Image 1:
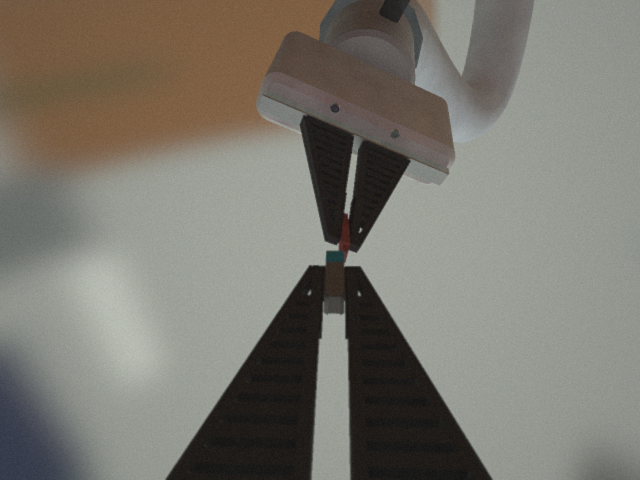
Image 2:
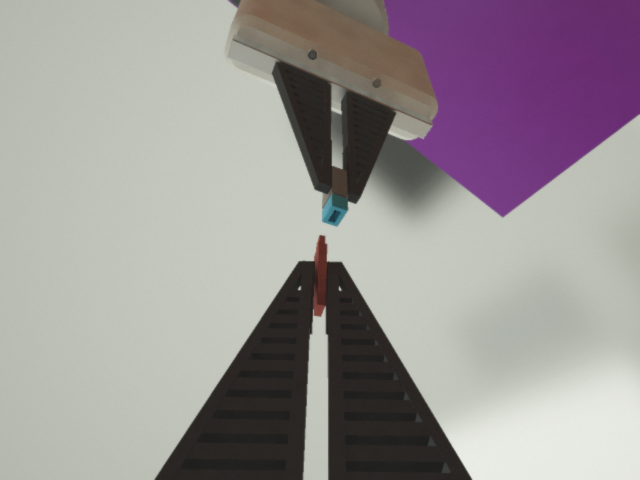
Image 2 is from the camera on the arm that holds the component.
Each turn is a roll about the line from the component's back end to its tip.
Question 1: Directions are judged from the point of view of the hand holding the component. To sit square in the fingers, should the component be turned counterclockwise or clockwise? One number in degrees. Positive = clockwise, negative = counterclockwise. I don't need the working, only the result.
-11
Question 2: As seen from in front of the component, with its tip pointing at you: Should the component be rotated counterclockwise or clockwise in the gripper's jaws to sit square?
clockwise
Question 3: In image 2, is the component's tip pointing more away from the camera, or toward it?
away
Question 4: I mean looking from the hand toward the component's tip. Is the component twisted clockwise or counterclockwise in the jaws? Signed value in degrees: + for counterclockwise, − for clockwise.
-11
